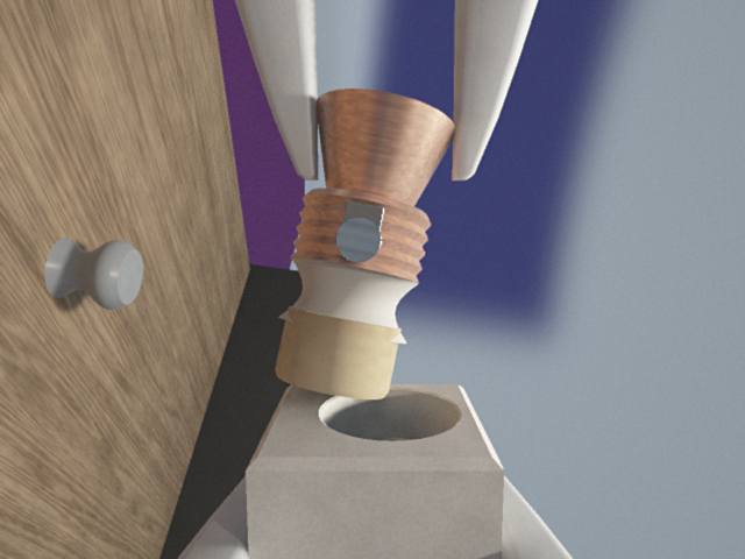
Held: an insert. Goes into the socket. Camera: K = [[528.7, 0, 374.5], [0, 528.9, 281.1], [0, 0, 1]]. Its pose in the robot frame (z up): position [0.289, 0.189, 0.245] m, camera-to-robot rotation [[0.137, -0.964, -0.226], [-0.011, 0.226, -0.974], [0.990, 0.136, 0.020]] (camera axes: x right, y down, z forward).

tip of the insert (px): (331, 384)
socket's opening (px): (389, 410)
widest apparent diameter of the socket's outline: 139 px
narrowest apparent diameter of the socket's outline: 52 px
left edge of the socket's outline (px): (321, 411)
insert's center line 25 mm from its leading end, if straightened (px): (330, 280)
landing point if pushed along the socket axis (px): (331, 399)
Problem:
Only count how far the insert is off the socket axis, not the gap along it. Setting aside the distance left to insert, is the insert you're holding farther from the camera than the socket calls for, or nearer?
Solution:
Farther
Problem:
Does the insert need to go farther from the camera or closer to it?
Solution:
Closer to the camera, by 7.4 mm.
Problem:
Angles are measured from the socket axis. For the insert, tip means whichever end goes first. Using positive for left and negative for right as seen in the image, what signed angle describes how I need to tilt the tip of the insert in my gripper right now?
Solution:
-12°
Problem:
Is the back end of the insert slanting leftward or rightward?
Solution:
It slants rightward.
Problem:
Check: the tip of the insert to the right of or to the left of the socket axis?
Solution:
left
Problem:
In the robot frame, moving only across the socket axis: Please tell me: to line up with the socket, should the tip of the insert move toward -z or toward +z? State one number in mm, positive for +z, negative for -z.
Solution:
13.7
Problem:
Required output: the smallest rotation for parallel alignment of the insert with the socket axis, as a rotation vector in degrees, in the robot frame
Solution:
[3, 11, 10]
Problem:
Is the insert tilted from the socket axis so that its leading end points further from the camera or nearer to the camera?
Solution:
nearer
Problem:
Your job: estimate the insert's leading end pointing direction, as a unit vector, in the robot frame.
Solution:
[-0.96, 0.27, -0.07]
